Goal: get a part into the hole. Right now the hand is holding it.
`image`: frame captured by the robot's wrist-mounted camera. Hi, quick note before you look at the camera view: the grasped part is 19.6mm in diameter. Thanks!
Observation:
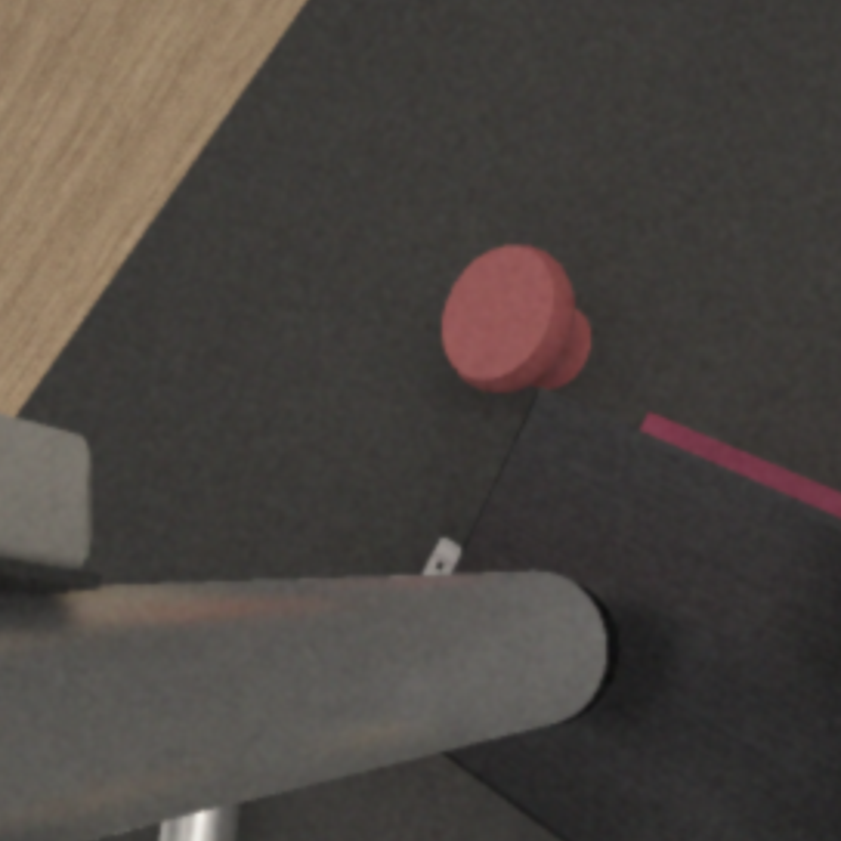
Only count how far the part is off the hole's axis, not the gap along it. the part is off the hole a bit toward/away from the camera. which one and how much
toward, 4.1 mm

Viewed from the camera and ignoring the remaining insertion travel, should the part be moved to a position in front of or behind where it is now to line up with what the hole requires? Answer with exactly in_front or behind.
behind

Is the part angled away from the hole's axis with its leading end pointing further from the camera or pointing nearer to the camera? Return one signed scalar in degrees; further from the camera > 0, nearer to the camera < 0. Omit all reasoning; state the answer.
+1.9

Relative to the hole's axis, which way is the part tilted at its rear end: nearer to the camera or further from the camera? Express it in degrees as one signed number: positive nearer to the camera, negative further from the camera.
+1.9

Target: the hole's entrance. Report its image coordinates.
[552, 653]

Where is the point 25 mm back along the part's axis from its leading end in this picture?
[433, 663]

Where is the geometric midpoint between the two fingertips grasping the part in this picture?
[34, 734]

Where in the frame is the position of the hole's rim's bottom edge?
[539, 723]

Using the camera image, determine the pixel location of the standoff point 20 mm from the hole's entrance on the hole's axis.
[473, 640]

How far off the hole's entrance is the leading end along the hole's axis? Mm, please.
9.9 mm

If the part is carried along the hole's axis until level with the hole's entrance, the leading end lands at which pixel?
[579, 653]

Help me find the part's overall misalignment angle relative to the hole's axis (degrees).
8.7

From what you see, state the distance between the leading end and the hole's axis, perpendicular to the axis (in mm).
4.2
